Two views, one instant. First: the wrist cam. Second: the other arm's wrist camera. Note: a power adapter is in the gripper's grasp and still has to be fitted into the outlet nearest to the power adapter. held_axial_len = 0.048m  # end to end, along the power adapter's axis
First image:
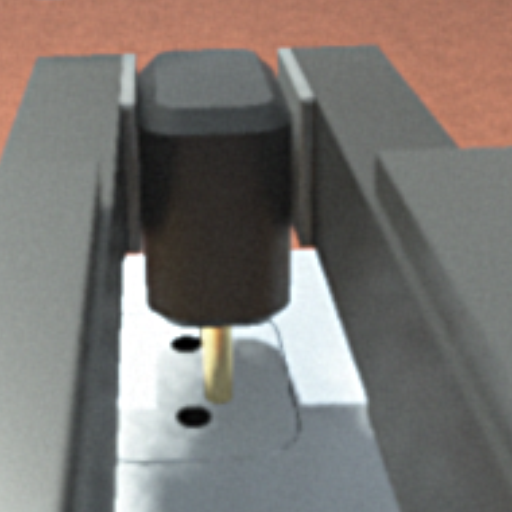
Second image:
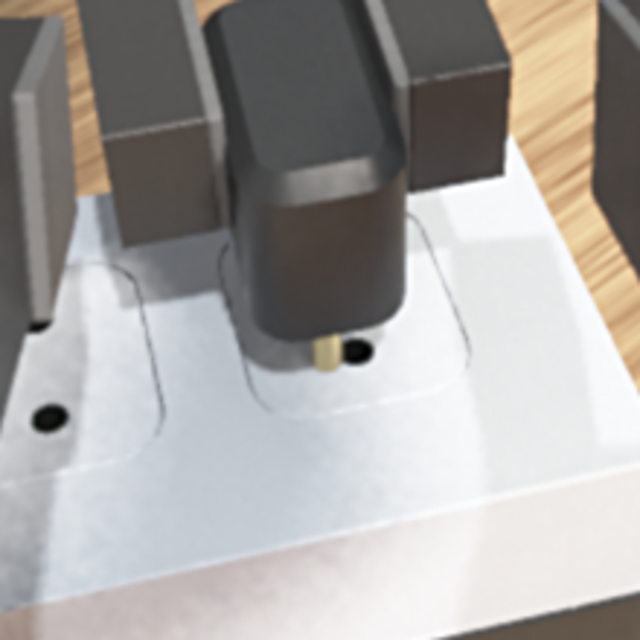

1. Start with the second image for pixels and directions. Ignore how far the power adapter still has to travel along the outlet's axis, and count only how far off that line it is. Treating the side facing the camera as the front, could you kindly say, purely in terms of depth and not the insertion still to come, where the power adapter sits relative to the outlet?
In front of it
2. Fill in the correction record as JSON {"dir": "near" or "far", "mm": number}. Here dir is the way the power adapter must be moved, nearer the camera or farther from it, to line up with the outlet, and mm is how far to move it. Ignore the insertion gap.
{"dir": "far", "mm": 1.7}
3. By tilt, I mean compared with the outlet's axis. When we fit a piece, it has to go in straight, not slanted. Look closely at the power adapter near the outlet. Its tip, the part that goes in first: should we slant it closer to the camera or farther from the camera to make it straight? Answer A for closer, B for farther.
A
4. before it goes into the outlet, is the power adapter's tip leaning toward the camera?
no
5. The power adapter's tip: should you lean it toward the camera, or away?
toward
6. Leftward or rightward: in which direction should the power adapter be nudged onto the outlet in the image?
Rightward
